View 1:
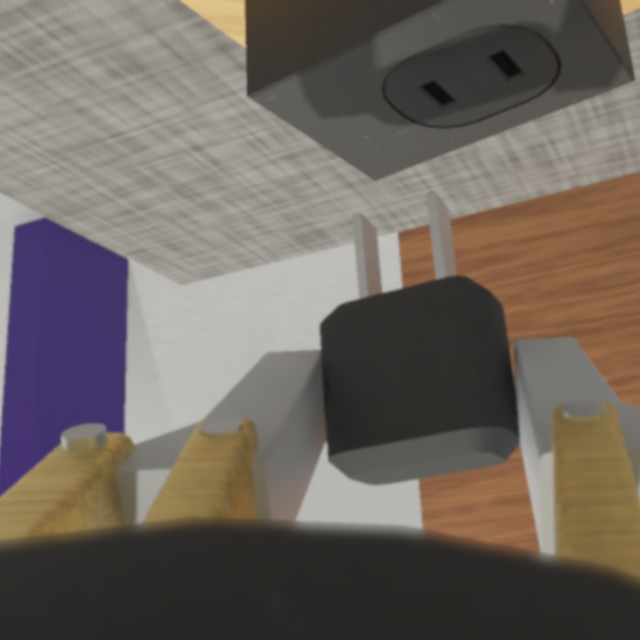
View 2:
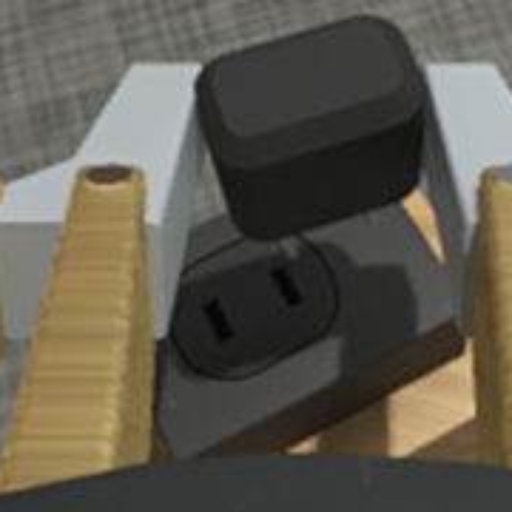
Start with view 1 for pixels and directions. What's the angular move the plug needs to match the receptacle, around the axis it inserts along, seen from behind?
10 degrees counterclockwise

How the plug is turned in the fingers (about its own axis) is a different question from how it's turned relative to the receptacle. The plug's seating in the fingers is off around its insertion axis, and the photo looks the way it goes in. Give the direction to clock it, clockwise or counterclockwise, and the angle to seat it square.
clockwise, 17°

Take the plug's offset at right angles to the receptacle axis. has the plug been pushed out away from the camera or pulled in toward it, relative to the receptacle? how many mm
pushed out away from the camera, 3.2 mm

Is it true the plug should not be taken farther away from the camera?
Yes

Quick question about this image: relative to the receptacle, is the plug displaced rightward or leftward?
It's displaced leftward.

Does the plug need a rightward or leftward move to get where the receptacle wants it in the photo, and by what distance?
Rightward, 13.6 mm

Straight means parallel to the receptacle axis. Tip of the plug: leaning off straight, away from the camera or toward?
Away
